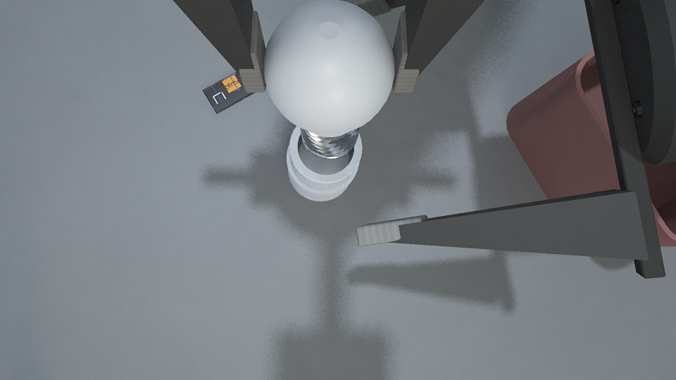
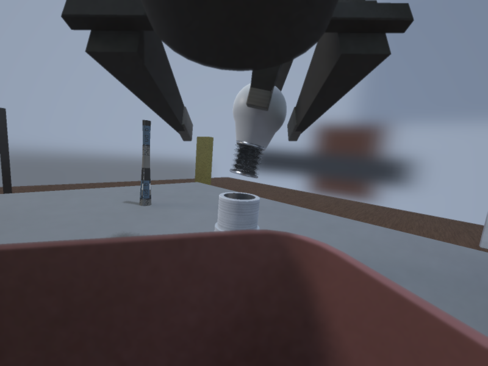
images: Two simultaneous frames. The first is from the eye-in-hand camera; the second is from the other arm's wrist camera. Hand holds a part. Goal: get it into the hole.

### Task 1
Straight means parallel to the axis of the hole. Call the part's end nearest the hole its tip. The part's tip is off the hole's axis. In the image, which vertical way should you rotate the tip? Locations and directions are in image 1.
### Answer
Up
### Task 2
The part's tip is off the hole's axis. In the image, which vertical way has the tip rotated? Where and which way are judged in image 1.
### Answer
Down
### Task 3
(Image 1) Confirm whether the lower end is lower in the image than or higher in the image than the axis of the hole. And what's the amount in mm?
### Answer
higher, 2 mm
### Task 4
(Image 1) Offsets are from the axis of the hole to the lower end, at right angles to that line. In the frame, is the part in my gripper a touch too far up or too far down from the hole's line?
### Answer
up
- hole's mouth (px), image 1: (326, 146)
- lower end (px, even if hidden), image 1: (329, 133)
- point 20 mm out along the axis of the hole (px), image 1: (328, 136)
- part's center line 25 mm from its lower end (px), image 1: (329, 107)
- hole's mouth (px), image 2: (239, 196)
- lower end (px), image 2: (243, 174)
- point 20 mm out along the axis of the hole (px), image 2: (241, 173)
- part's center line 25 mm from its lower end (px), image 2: (250, 145)
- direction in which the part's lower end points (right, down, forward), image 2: [-0.24, 0.97, 0.10]
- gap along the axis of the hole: 19 mm
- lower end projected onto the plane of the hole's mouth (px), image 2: (241, 196)
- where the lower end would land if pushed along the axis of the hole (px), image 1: (327, 142)
